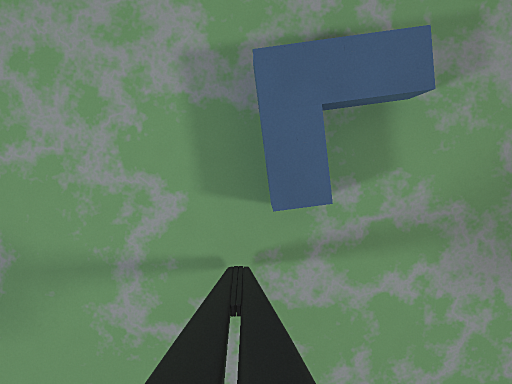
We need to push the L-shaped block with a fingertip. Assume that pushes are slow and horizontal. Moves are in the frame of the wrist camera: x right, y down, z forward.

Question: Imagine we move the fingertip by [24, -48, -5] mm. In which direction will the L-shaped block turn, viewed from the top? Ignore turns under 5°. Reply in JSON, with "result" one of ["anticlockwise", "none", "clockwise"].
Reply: {"result": "none"}

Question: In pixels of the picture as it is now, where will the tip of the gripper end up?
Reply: [289, 171]

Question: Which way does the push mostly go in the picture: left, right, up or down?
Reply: up

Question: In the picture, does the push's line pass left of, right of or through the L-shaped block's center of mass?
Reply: Through it

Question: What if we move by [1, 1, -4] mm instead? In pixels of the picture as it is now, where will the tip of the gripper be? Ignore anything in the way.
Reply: [239, 275]

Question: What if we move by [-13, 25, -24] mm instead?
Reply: [204, 342]
